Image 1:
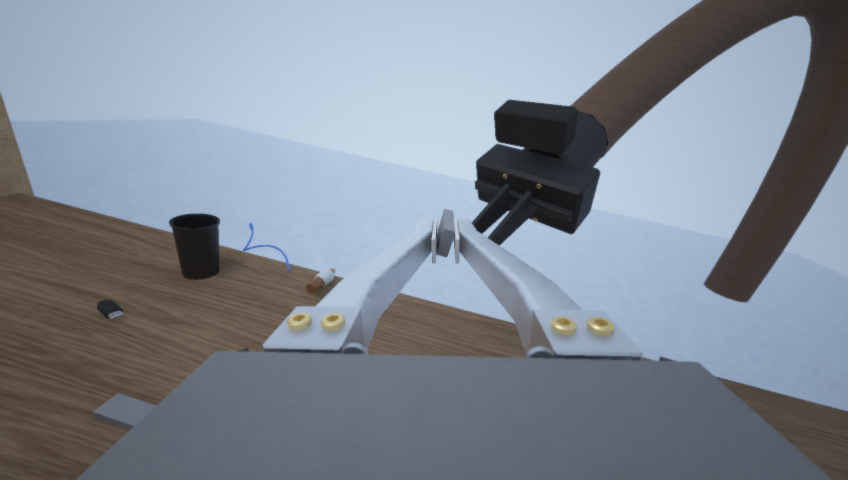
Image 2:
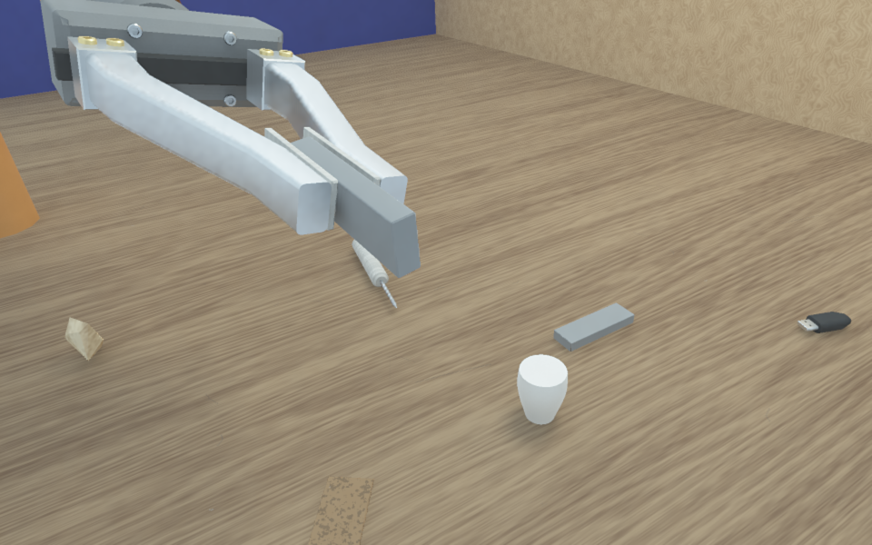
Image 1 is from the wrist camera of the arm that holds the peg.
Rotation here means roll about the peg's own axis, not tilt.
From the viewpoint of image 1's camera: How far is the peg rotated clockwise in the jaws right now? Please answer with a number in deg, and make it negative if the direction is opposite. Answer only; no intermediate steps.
17
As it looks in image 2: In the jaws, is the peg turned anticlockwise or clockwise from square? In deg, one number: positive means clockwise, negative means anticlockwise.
-17
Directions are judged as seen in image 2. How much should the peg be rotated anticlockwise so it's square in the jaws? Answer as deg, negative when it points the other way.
-17
